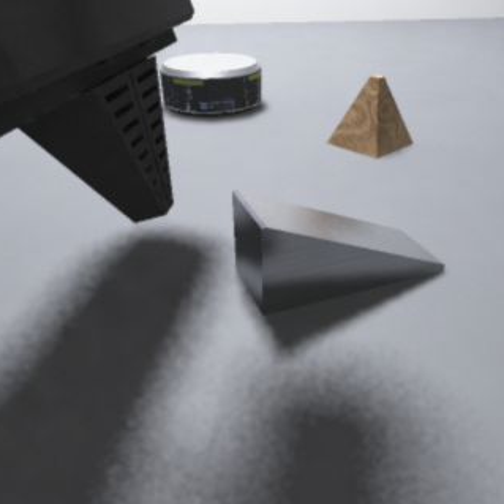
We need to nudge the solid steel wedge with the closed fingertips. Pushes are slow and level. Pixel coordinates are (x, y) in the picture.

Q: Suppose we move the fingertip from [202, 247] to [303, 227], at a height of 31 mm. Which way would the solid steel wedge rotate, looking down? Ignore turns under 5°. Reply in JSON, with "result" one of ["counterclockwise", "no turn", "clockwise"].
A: {"result": "counterclockwise"}
